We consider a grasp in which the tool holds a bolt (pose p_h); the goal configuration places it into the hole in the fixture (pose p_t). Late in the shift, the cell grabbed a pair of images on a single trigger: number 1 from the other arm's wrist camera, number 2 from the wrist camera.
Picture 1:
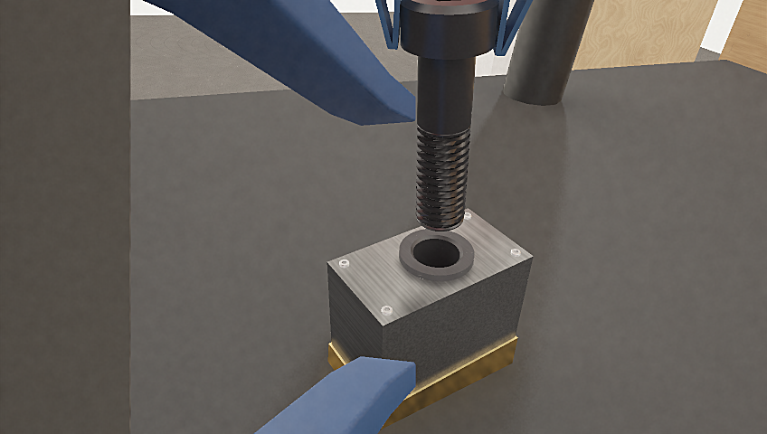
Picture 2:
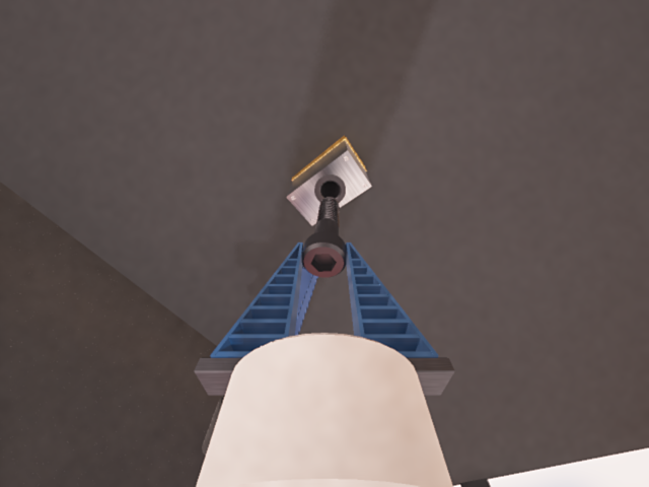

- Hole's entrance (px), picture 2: (330, 191)
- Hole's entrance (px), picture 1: (436, 250)
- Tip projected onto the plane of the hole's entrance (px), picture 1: (435, 260)
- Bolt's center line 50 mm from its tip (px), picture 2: (326, 233)
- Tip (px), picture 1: (439, 218)
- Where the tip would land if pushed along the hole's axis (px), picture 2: (329, 196)
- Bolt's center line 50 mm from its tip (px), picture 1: (444, 102)
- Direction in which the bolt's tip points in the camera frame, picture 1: [0.03, 0.81, 0.59]

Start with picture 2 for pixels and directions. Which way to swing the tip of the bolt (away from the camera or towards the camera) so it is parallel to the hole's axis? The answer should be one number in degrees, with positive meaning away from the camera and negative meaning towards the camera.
0.8
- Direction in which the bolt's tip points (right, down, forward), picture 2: [0.07, -0.58, 0.81]
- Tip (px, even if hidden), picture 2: (329, 205)

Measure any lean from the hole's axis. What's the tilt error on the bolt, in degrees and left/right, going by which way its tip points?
2.4° right

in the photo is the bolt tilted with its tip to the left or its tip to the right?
right
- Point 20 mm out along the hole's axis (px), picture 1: (440, 213)

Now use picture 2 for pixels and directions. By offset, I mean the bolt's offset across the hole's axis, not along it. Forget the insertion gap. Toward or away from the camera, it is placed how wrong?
Too far away from the camera

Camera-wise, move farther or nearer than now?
Nearer
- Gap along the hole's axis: 0.0219 m

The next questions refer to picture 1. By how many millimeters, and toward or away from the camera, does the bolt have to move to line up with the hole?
6.5 mm away from the camera.

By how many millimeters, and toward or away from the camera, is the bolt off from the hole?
6.5 mm toward the camera.
